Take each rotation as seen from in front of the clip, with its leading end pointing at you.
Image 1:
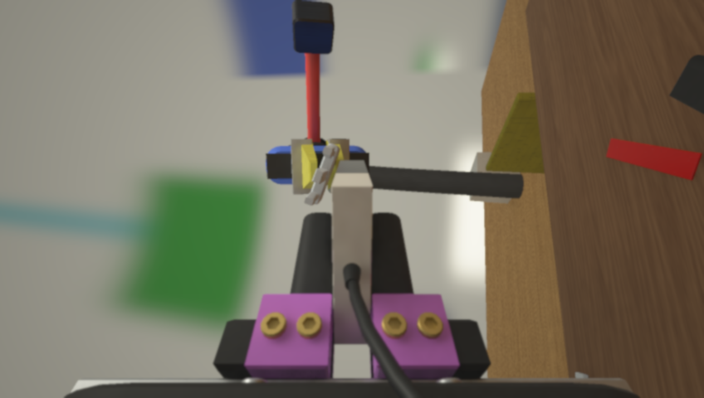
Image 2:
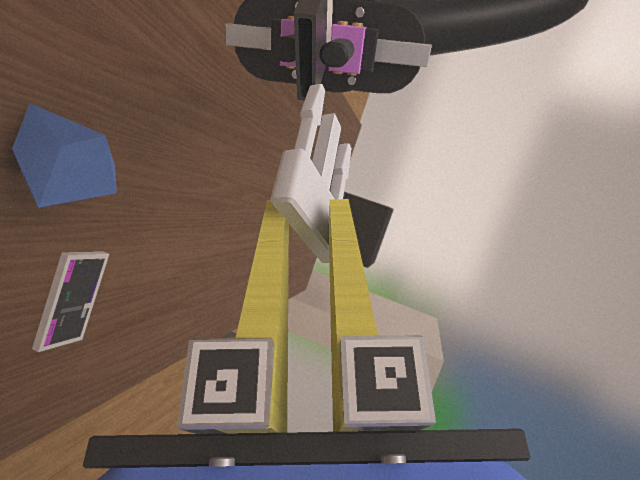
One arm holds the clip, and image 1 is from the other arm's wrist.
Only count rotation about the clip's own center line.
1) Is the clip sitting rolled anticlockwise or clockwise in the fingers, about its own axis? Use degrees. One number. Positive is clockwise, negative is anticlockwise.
22.0

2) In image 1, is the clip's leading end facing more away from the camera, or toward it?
toward

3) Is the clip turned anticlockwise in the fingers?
no

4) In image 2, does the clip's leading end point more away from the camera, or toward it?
away
